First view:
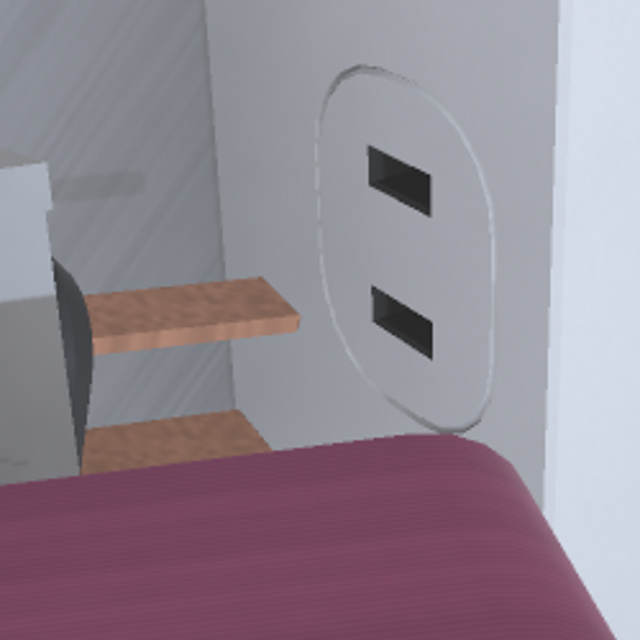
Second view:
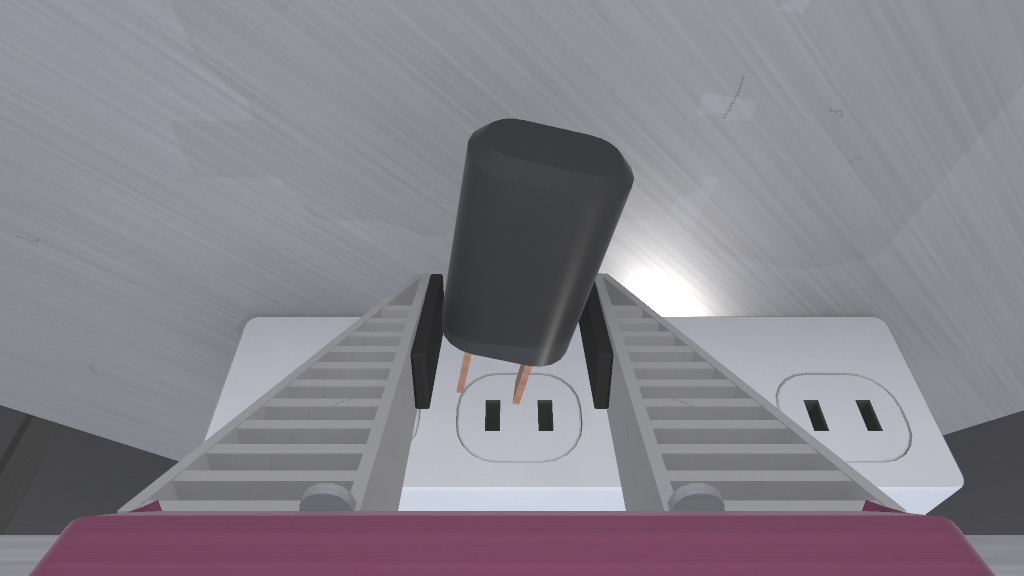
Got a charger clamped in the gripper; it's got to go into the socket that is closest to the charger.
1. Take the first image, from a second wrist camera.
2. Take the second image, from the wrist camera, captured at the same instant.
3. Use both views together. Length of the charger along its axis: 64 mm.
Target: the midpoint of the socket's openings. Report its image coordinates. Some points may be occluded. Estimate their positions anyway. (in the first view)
(400, 252)
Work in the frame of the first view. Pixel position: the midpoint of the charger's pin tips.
(270, 371)
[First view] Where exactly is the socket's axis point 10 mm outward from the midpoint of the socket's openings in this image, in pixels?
(292, 287)
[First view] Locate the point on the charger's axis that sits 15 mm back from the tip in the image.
(98, 392)
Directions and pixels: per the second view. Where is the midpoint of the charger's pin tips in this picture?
(489, 387)
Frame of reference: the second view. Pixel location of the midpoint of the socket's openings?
(519, 415)
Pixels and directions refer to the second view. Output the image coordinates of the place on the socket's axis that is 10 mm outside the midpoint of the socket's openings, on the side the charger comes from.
(519, 393)
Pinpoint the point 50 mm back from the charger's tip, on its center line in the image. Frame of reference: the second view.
(535, 218)
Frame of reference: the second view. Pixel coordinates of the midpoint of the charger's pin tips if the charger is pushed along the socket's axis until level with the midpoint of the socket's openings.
(490, 415)
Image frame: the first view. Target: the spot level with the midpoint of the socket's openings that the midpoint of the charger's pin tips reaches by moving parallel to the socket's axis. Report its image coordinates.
(402, 327)
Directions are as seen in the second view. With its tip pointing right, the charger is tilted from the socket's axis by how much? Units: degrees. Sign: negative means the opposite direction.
-10
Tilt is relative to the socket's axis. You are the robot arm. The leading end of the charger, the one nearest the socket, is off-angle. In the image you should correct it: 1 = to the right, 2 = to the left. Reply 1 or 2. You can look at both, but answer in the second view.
1
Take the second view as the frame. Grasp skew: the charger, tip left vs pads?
Yes
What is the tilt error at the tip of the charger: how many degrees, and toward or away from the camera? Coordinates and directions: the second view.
3° toward the camera
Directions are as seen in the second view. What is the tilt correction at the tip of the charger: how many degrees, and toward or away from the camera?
3° away from the camera
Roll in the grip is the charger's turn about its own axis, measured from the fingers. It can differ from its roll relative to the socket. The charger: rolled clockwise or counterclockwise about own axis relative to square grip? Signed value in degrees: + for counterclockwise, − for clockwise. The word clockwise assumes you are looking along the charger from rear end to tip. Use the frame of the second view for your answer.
-7
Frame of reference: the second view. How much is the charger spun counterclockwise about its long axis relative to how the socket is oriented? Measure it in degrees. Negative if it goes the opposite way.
-7
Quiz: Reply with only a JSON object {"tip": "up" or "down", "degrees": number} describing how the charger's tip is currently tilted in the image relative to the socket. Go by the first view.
{"tip": "down", "degrees": 10}
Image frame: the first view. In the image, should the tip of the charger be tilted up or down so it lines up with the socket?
up
